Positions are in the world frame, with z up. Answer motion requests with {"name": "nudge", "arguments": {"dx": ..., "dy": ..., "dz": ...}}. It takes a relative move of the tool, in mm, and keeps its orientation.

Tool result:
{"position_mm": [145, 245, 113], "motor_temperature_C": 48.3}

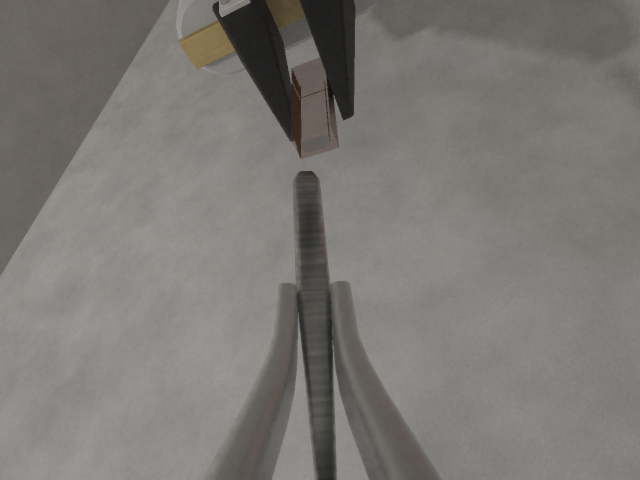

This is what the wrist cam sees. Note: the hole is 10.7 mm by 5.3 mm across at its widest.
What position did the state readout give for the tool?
[145, 245, 113]
